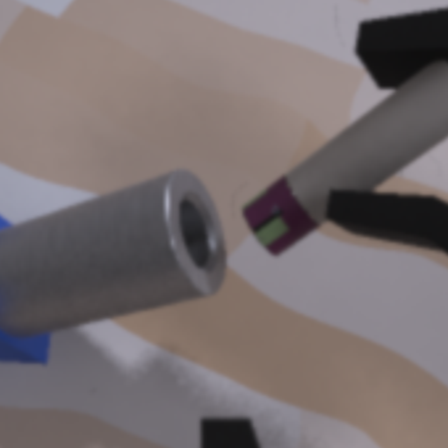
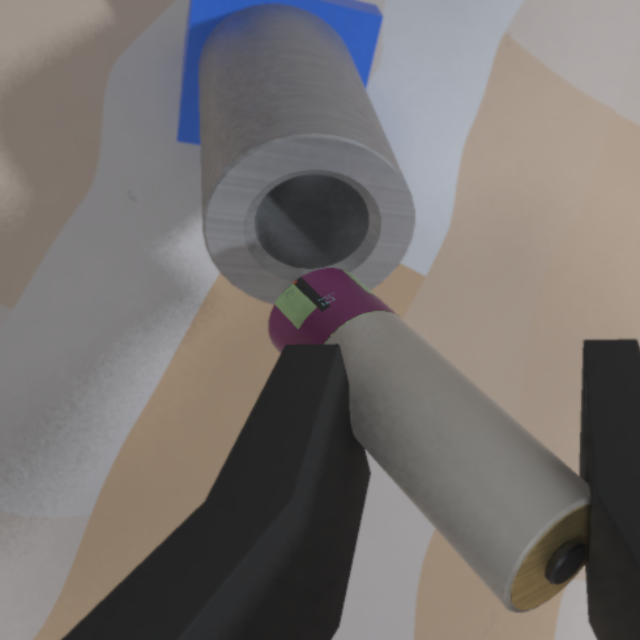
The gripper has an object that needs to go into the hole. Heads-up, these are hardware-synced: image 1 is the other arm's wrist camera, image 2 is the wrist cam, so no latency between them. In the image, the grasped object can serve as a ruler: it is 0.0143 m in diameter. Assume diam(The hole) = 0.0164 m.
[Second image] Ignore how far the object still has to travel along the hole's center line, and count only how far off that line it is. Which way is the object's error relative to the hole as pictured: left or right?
Left
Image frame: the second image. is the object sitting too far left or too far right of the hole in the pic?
too far left
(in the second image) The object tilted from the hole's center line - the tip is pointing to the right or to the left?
left
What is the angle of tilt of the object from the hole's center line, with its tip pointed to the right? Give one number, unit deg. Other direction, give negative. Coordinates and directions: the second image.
-21
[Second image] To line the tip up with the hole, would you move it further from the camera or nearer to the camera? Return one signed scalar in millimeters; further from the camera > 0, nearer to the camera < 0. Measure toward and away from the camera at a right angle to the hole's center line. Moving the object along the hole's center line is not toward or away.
-5
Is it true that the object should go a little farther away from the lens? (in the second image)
No
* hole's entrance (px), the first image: (199, 232)
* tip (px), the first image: (259, 231)
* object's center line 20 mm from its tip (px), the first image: (333, 178)
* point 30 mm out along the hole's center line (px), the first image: (324, 197)
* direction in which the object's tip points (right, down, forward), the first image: [-0.75, 0.50, 0.43]
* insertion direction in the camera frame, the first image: [-0.86, 0.15, 0.49]
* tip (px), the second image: (316, 312)
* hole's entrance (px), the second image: (314, 229)
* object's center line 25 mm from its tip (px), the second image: (419, 415)
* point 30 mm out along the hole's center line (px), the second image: (345, 363)
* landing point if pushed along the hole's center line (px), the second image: (306, 261)
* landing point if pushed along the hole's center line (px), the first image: (210, 245)
